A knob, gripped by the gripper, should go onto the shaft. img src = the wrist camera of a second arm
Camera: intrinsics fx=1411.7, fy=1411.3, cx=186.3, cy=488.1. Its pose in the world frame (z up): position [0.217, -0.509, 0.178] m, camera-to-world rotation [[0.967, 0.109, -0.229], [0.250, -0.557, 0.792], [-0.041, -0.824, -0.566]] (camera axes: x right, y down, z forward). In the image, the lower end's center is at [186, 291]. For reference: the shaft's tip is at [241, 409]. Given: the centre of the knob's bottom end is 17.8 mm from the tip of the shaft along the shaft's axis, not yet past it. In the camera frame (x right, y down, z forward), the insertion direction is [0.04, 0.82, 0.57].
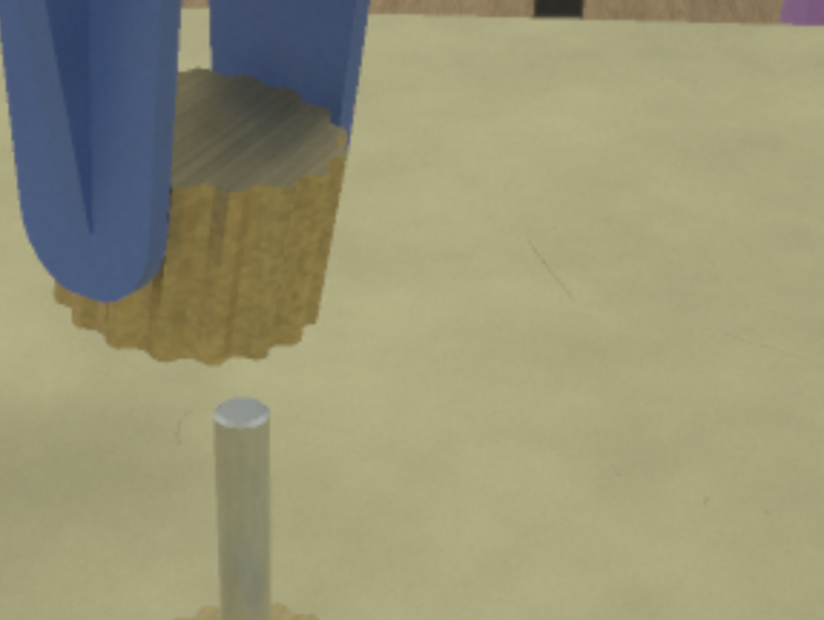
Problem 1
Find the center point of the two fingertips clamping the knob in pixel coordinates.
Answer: [191, 243]
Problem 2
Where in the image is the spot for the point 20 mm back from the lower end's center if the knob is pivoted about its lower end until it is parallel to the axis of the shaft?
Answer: [179, 136]
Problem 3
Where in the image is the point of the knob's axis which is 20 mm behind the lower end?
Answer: [203, 141]
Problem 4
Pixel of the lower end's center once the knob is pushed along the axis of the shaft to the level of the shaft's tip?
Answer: [191, 412]
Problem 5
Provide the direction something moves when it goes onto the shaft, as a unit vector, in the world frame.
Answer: [0.00, 0.00, -1.00]
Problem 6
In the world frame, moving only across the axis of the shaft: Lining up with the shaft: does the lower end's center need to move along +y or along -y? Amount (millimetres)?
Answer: +y, 1.9 mm
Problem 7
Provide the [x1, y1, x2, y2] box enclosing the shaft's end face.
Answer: [217, 397, 265, 422]
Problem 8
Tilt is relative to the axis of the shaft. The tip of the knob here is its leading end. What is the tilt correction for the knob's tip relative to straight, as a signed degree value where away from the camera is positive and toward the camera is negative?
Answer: -4°
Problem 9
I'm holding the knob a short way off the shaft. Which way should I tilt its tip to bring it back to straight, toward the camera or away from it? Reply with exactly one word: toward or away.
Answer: toward
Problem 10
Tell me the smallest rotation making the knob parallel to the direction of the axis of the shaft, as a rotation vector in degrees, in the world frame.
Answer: [-2, -9, 0]
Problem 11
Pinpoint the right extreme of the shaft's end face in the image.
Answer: [265, 408]
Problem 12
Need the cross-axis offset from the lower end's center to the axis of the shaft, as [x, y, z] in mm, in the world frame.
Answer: [6.3, 1.9, 0.0]
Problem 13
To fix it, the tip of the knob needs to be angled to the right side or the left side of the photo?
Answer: It needs to be angled to the right side.
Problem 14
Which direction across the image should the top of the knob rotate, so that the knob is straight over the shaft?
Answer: Left
